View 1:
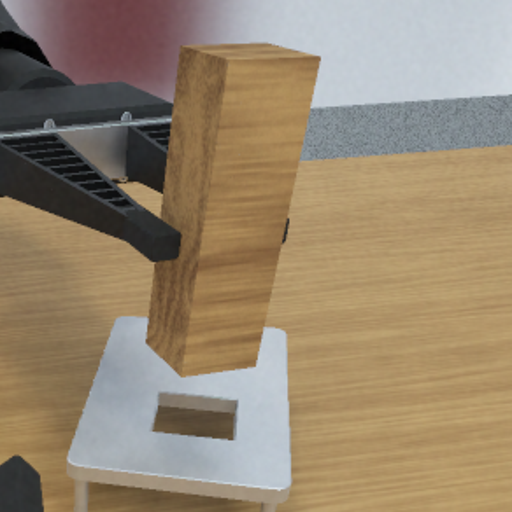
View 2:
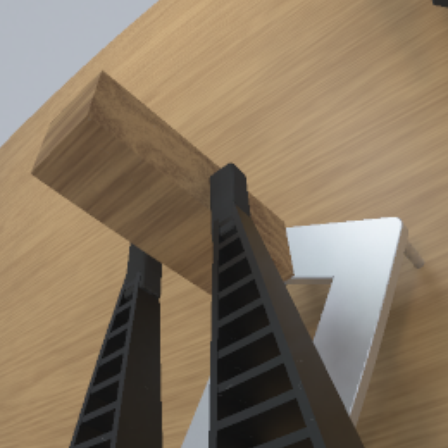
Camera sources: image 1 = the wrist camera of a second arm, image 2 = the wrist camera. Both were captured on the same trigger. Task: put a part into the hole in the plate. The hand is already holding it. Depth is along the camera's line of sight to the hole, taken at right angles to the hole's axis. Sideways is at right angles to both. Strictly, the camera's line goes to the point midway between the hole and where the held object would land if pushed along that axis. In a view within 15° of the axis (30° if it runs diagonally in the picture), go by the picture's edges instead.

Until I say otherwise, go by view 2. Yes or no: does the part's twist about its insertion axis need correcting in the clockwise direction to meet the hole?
Yes

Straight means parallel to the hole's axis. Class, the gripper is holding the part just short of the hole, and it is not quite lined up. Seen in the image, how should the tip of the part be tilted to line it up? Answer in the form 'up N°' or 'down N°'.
down 1.9°

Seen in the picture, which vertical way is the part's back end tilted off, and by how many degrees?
Down, 1.9°

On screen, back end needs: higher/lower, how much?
Higher, 1.9°

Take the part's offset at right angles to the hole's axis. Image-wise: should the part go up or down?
Down

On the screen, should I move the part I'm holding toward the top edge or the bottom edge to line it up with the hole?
bottom

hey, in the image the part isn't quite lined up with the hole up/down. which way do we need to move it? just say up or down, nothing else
down
